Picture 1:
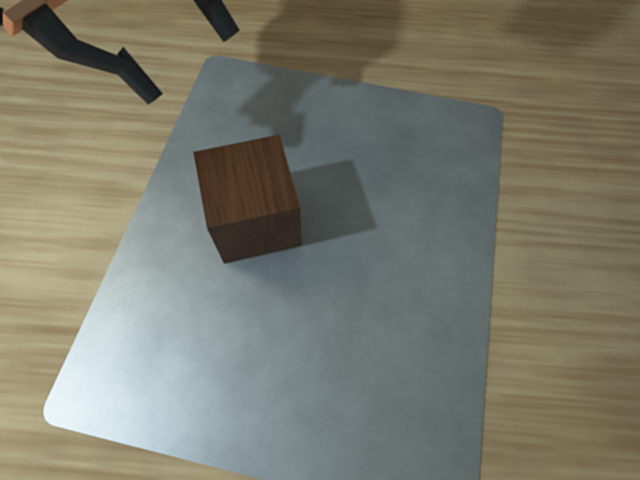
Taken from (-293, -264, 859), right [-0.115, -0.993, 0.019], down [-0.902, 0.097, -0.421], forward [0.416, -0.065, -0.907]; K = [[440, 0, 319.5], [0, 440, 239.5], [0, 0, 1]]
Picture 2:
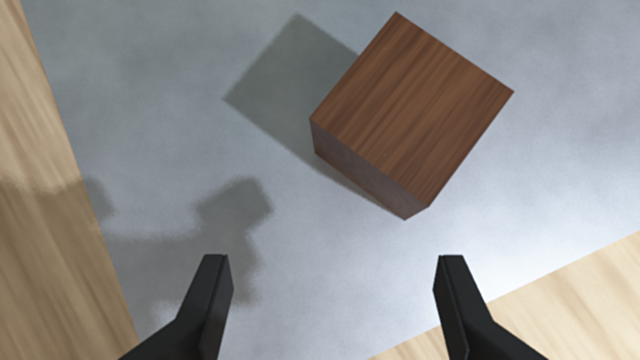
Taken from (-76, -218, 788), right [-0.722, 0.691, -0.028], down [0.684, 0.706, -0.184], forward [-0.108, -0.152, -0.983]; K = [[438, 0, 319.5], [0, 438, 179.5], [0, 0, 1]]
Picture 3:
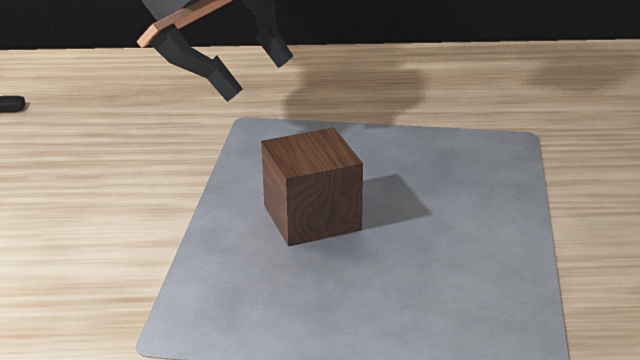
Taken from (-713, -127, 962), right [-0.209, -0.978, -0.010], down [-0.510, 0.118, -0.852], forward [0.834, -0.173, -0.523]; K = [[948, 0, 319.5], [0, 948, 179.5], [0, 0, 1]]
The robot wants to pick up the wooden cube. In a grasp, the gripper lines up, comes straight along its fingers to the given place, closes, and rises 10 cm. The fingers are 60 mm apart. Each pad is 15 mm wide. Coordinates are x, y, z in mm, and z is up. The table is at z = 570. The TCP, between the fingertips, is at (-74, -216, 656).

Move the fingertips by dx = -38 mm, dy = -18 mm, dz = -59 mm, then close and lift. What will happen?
A finger hits the wooden cube on the way in.

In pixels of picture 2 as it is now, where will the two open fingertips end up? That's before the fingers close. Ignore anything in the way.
(297, 179) and (433, 179)

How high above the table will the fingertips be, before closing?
27 mm
